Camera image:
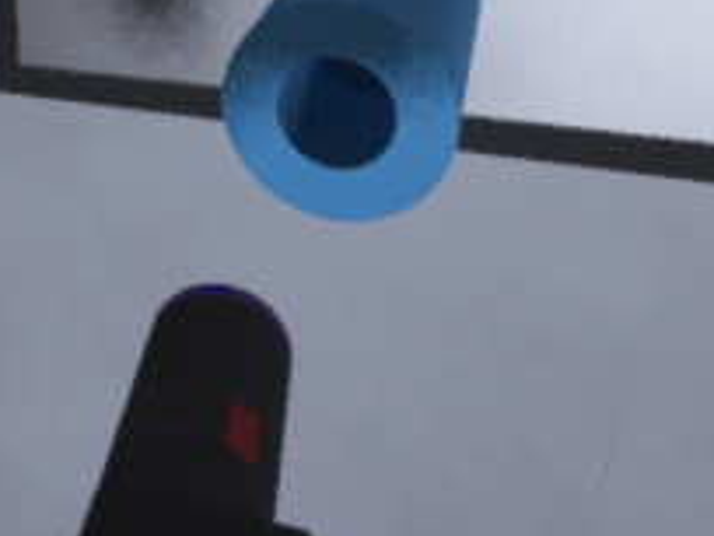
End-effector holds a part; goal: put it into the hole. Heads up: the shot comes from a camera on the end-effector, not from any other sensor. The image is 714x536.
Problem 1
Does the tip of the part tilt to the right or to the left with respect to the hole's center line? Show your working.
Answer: Tip at [221, 345]
10 mm back along its center line: [200, 437]
If it were straight, that would be at [177, 439]
The difference has a component of 20.6 px to the right
At about 16.11 px/mm, that's 20.6 / 16.11 = 1.3 mm
Its rear end leans asin(1.3 / 10) = 7° that way, so its tip points to the left
=> Left

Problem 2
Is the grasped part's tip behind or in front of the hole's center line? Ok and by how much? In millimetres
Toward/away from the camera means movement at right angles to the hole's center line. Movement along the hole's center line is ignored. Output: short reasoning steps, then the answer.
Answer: Tip at [221, 345], hole at [335, 113]
Gap along the axis ≈ 42.3 mm
Pushed straight in, it lands at [328, 115]
Its miss has a component of 4.3 px away from the viewer
Scale that way ≈ 8.18 px/mm
Offset = 4.3 / 8.18 = 0.5 mm
=> Behind, 0.5 mm

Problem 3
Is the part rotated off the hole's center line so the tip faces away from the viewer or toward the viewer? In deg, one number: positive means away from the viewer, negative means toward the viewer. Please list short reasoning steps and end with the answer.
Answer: If it were straight, the part would be seen about 39° from end-on
It's seen about 34° from end-on
Its rear end leans 39 - 34 = 5° toward the viewer, so its tip points away from the viewer
=> 5
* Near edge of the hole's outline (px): [358, 63]
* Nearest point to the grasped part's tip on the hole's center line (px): [230, 344]
